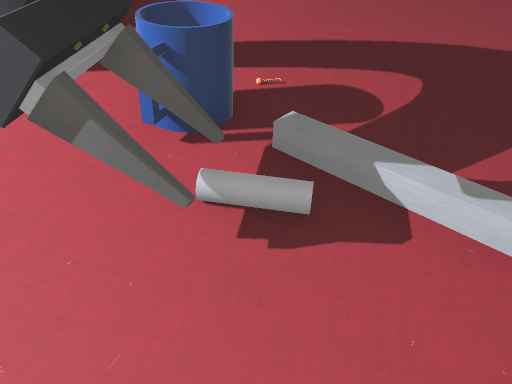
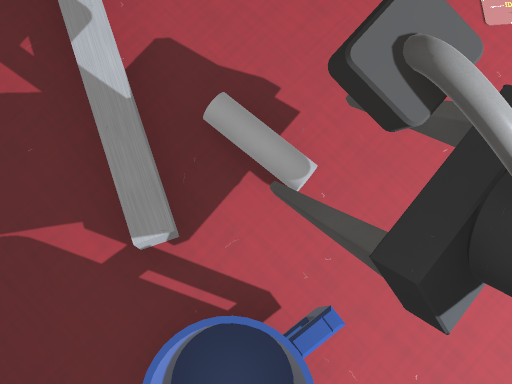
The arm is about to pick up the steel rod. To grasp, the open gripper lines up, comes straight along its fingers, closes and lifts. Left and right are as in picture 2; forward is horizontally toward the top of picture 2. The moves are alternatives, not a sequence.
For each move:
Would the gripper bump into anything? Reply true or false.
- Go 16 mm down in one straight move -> false
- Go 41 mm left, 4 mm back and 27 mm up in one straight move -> false
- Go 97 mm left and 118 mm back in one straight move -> true
